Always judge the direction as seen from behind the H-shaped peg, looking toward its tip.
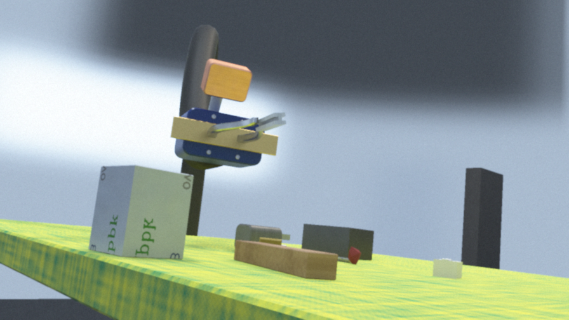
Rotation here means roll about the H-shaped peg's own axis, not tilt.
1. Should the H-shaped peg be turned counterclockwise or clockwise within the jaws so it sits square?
counterclockwise
